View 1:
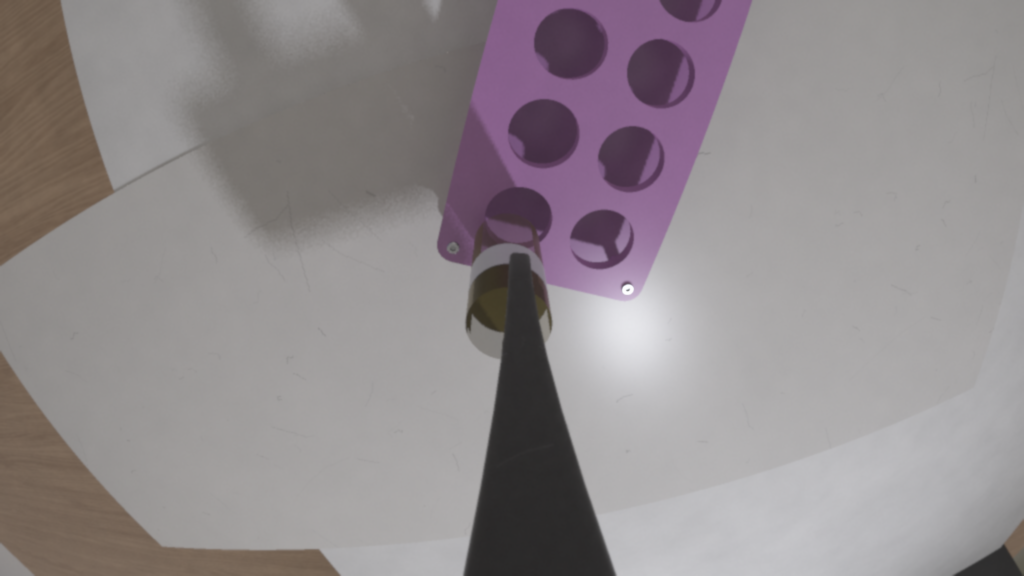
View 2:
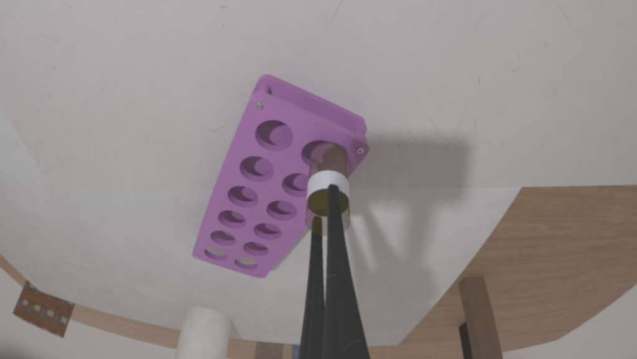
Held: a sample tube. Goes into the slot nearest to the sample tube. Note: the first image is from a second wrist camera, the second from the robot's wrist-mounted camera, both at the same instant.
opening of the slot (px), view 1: [518, 219]
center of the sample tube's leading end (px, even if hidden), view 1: [506, 242]
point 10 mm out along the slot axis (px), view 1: [519, 231]
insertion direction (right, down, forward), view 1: [-0.03, -0.50, 0.87]
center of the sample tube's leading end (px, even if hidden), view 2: [328, 155]
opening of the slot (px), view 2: [319, 155]
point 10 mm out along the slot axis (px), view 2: [319, 166]
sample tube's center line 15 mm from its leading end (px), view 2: [328, 174]
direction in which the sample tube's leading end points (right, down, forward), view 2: [0.02, -0.70, 0.71]
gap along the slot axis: 5.5 mm
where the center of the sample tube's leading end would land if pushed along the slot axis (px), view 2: [328, 149]
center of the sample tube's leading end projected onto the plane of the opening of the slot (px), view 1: [506, 235]

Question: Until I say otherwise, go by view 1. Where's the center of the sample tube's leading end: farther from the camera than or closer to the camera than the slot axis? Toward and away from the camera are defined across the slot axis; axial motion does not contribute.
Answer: farther

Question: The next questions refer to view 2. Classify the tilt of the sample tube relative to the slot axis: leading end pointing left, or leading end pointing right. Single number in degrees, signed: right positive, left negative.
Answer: 0
